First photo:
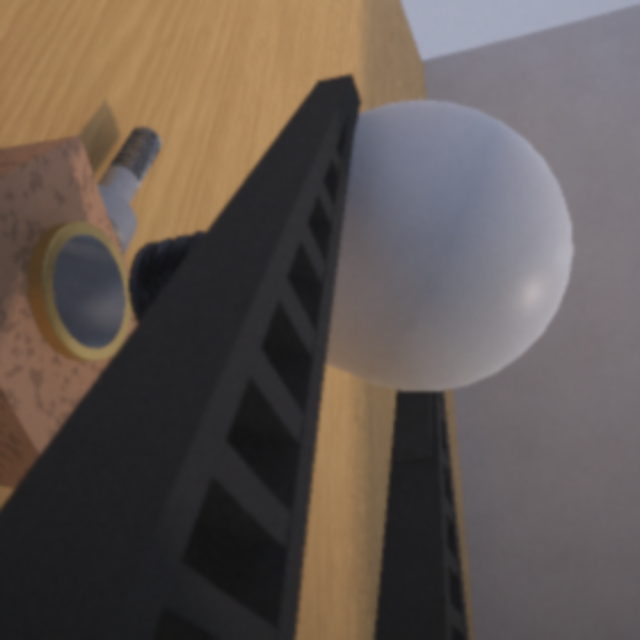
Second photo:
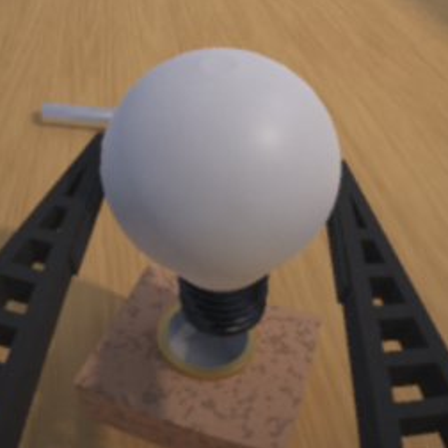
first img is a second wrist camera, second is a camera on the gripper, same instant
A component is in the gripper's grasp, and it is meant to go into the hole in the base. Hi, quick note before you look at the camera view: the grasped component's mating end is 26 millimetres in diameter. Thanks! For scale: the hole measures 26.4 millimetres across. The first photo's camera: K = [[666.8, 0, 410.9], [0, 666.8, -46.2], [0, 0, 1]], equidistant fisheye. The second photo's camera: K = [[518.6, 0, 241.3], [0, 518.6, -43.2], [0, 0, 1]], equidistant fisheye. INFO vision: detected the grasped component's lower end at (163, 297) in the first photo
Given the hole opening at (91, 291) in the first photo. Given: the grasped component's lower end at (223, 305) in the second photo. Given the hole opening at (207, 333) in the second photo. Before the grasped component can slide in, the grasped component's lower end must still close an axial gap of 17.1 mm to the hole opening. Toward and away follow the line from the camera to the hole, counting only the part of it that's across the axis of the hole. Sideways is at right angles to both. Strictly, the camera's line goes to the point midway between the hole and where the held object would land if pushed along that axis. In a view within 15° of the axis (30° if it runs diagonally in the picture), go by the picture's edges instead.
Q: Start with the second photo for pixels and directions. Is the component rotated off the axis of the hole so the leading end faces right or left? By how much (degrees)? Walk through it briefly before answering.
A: Leading end at (223, 305)
50 mm back along its center line: (221, 191)
If it were straight, that would be at (239, 191)
The difference has a component of 18.3 px left
At about 4.18 px/mm, that's 18.3 / 4.18 = 4.4 mm
Its rear end leans asin(4.4 / 50) = 5° that way, so its leading end points right
Answer: right, 5°
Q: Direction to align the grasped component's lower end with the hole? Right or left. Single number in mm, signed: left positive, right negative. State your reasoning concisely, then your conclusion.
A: Leading end at (223, 305), hole at (207, 333)
Gap along the axis ≈ 17.1 mm
Pushed straight in, it lands at (219, 332)
Its miss has a component of 11.8 px right
Scale that way ≈ 3.14 px/mm
Offset = 11.8 / 3.14 = 3.8 mm
Answer: +3.8
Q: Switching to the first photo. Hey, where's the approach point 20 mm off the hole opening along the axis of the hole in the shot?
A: (165, 287)
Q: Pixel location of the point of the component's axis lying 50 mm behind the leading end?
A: (379, 256)
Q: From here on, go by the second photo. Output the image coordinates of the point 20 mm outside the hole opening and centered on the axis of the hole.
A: (211, 301)
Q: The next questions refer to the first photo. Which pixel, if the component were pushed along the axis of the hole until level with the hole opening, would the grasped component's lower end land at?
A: (101, 300)
